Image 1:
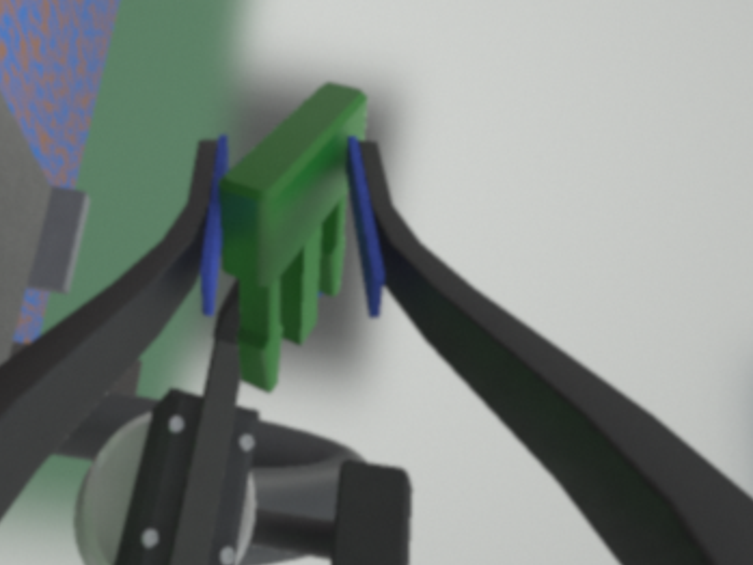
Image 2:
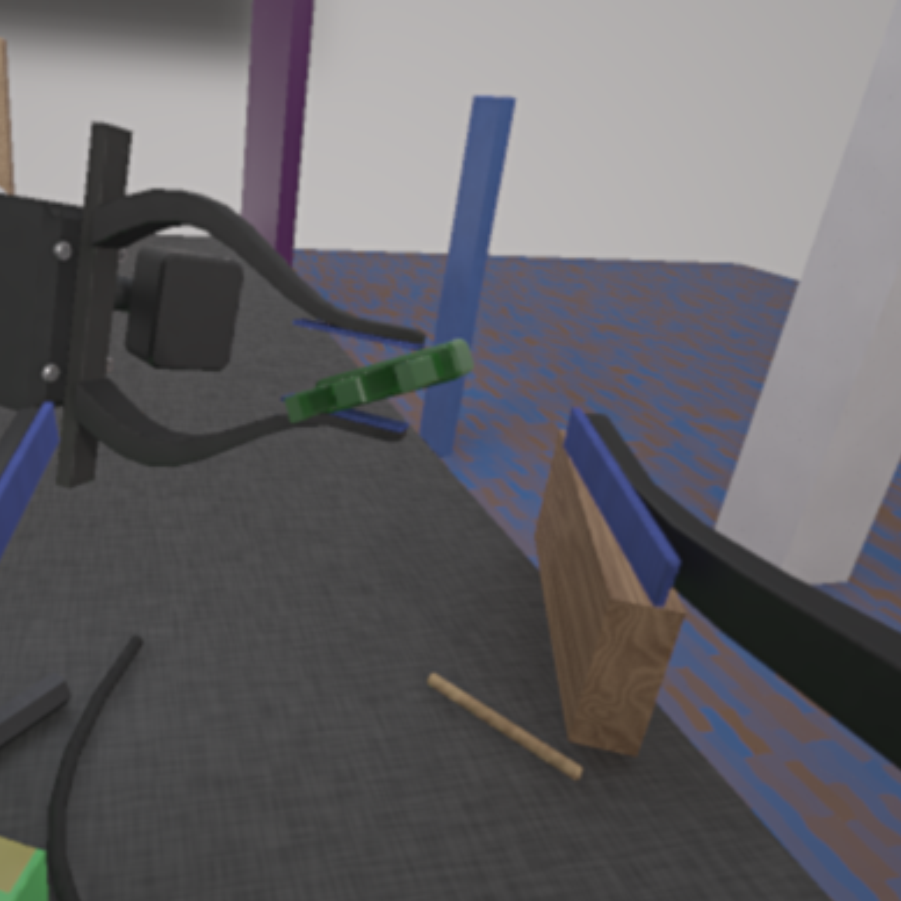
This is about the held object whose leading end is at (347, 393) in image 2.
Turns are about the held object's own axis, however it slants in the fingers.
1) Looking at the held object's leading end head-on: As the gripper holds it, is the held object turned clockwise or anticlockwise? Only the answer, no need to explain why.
Anticlockwise
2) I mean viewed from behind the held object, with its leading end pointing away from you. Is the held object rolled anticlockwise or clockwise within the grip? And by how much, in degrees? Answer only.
28 degrees clockwise
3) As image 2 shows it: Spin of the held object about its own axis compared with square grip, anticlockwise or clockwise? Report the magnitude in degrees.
28 degrees anticlockwise
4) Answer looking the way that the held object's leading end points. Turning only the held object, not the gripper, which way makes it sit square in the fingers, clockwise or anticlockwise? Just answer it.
Anticlockwise
